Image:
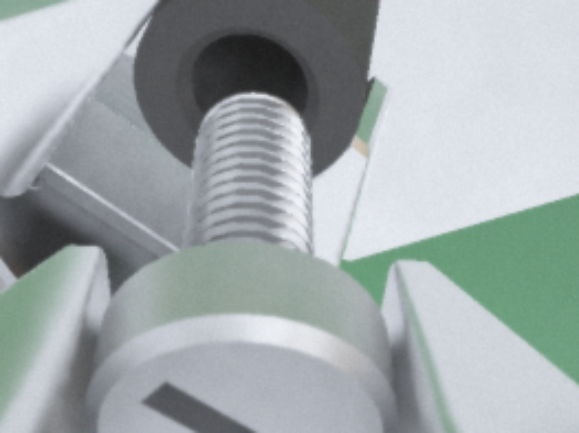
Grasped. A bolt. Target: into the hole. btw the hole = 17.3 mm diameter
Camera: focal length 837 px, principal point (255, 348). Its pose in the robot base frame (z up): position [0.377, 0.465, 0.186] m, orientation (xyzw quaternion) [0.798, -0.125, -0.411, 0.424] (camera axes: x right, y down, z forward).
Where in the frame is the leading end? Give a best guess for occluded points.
(253, 140)
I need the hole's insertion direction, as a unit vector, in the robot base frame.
[-0.49, 0.00, -0.87]
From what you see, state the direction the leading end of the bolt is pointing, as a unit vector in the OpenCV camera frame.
[0.02, -0.72, 0.70]
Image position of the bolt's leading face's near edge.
(267, 95)
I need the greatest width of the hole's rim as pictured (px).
121 px
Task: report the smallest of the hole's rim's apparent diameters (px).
102 px
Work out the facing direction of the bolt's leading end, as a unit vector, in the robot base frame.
[-0.62, 0.03, -0.78]
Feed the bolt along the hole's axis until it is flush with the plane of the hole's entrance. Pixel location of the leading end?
(262, 110)
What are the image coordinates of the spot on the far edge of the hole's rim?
(232, 143)
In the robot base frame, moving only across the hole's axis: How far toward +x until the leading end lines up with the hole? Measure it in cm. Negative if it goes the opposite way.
-0.1
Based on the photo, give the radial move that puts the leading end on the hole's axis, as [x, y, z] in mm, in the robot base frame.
[-0.7, 3.0, 0.4]
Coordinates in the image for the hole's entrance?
(246, 96)
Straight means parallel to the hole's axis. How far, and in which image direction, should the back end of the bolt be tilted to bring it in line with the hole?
7° to the left
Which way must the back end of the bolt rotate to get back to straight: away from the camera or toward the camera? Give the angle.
Away from the camera, 6°
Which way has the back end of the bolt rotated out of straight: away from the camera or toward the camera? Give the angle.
Toward the camera, 6°
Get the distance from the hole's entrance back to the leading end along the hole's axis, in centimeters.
0.7 cm
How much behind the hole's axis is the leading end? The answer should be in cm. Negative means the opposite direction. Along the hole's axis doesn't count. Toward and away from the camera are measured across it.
0.1
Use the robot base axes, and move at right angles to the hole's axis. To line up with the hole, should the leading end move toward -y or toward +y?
+y
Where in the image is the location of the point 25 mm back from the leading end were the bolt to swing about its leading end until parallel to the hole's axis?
(217, 263)
